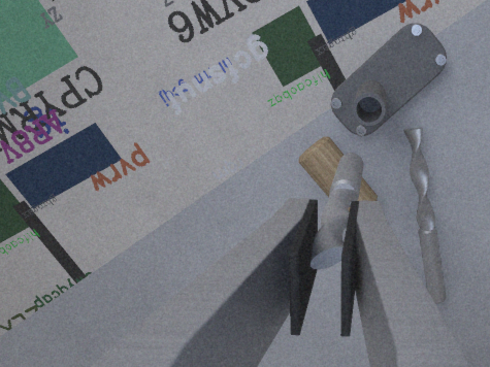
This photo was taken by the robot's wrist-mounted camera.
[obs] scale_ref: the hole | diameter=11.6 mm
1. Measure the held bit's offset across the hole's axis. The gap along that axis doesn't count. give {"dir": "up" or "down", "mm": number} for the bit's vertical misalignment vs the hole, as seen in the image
{"dir": "down", "mm": 23}

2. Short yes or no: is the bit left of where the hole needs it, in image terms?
Yes
